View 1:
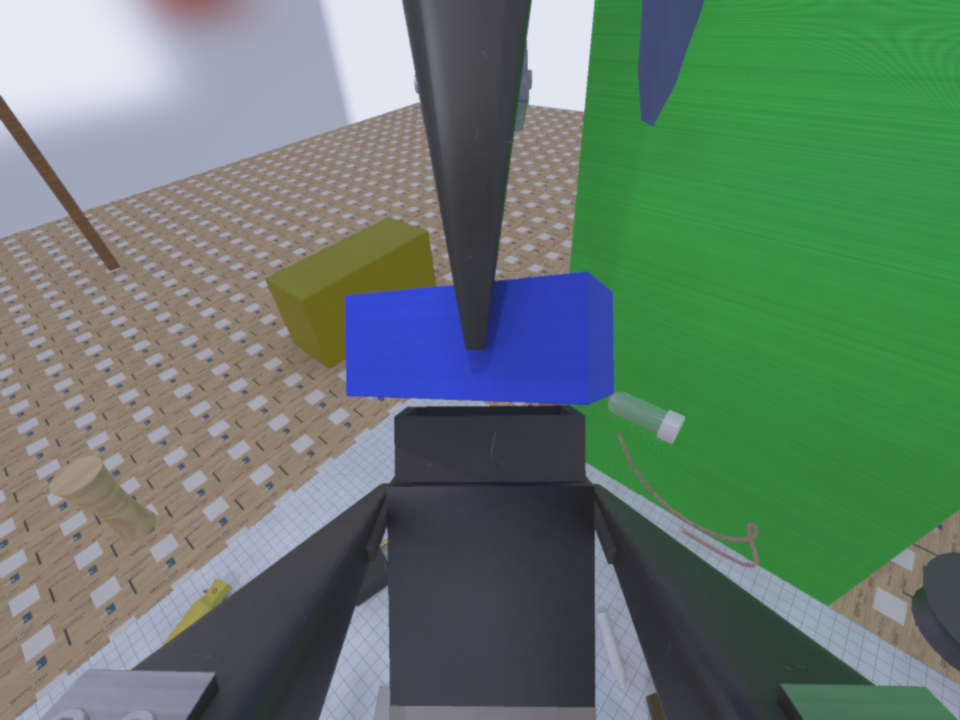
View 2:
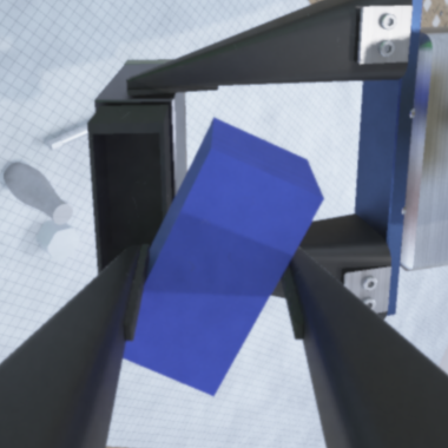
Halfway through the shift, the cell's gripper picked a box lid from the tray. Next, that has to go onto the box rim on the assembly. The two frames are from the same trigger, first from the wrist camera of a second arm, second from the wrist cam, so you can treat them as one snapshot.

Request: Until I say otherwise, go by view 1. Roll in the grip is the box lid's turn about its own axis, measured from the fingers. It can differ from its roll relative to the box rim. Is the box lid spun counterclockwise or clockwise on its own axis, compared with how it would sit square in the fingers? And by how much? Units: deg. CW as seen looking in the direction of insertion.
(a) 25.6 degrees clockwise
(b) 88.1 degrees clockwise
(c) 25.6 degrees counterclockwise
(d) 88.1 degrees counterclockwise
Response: a
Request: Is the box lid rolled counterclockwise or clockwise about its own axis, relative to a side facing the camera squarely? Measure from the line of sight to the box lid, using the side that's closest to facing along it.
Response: Clockwise
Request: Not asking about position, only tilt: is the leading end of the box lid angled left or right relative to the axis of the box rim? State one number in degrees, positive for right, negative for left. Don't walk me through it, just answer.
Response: -0.1
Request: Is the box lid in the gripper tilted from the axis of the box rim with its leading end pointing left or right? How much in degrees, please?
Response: Left, 0.1 degrees
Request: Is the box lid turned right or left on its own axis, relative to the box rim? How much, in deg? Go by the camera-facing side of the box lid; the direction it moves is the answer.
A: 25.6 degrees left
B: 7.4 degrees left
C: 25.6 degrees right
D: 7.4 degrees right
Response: A
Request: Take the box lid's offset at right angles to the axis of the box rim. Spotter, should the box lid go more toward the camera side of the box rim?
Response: No
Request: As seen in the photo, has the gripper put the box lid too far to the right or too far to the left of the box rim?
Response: It has put it too far to the left.
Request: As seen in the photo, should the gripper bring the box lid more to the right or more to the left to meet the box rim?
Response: It should bring it more to the right.
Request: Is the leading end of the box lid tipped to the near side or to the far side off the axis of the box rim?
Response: Near side
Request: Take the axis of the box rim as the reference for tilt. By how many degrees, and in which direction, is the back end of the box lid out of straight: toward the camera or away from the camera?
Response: 1.8°, away from the camera
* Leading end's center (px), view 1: (478, 395)
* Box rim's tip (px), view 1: (488, 410)
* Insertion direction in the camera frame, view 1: [0.01, 1.00, 0.02]
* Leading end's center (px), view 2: (214, 227)
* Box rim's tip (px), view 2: (129, 208)
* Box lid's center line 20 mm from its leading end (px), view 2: (213, 272)
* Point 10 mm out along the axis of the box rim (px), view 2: (123, 226)
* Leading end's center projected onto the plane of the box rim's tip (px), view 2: (214, 215)
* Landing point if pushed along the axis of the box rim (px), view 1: (479, 425)
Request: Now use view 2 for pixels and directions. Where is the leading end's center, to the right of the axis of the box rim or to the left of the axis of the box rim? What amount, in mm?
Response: Right, 23.0 mm
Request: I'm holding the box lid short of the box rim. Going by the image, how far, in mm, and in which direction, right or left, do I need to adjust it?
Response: 23.0 mm, left
